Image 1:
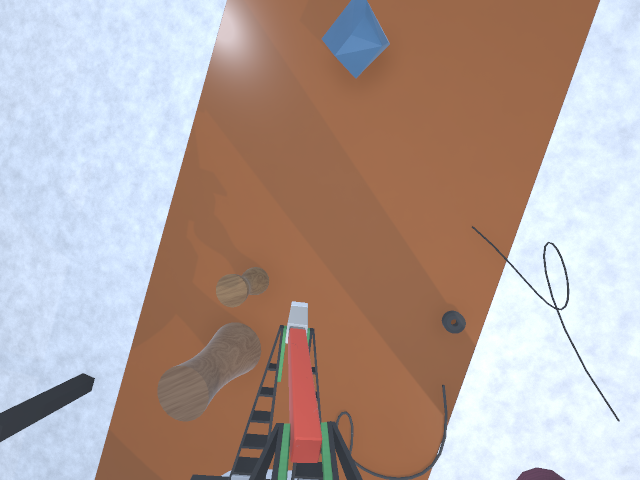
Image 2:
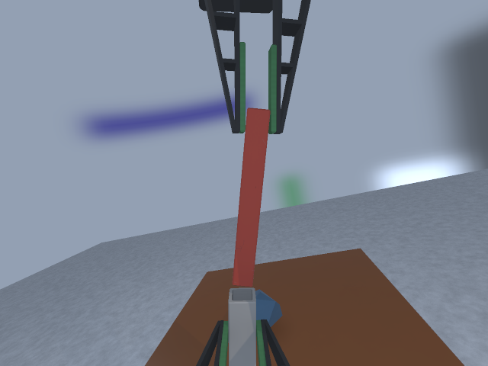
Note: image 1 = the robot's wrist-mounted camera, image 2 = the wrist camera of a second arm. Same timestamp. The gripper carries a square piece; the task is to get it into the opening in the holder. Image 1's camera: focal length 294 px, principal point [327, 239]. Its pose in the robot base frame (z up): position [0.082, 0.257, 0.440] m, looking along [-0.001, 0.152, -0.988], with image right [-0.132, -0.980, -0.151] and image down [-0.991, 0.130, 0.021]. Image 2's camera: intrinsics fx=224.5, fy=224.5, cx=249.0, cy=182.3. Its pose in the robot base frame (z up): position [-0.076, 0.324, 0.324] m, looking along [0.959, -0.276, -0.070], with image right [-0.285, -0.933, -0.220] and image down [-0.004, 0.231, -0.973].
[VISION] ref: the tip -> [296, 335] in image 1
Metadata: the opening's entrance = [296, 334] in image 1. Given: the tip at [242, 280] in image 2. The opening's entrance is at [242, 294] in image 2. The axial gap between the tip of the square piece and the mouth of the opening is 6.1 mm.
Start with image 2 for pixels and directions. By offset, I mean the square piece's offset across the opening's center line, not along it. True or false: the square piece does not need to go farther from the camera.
True
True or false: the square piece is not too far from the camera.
False
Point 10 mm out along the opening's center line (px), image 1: [295, 340]
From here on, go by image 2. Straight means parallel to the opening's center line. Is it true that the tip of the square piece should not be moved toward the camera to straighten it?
No
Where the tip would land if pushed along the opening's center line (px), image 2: [242, 292]
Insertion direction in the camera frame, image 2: [0.00, 1.00, 0.06]
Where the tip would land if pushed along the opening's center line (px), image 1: [297, 332]
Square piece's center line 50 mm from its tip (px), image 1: [301, 392]
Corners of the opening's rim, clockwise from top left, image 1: [289, 325], [305, 327], [303, 343], [287, 341]
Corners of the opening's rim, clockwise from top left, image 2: [232, 289], [252, 288], [253, 300], [231, 300]
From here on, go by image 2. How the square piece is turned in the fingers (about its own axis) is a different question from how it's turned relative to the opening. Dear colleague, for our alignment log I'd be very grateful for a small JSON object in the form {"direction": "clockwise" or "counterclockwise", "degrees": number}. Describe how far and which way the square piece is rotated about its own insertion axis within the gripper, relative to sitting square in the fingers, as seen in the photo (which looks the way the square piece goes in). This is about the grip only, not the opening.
{"direction": "clockwise", "degrees": 9}
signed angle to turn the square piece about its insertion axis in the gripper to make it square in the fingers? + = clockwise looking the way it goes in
-9°
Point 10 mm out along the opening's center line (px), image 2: [242, 274]
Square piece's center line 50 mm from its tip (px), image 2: [252, 178]
